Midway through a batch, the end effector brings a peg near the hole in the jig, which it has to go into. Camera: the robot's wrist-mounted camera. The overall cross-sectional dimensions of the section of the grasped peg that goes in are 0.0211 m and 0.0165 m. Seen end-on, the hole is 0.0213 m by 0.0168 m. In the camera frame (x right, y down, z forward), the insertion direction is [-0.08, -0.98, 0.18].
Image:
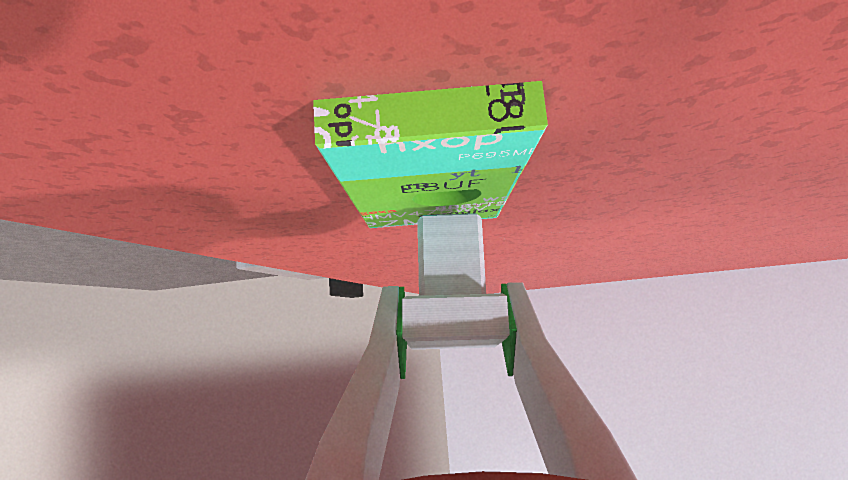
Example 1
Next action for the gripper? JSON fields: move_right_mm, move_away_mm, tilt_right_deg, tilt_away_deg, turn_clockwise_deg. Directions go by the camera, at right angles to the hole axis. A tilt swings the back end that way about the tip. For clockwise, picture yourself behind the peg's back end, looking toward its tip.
{"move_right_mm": -0.1, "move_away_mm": -10.7, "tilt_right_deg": 3, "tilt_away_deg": 7, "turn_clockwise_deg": 0}
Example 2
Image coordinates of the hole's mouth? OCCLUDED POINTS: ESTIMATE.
[446, 196]
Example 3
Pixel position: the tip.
[449, 220]
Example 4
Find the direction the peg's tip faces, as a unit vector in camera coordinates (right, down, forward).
[-0.02, -0.95, 0.30]
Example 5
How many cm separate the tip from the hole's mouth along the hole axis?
0.50 cm
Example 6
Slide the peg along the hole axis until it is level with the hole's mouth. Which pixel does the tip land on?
[448, 205]
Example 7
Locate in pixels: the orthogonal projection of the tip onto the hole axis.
[448, 212]
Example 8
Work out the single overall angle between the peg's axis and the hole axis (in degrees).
7
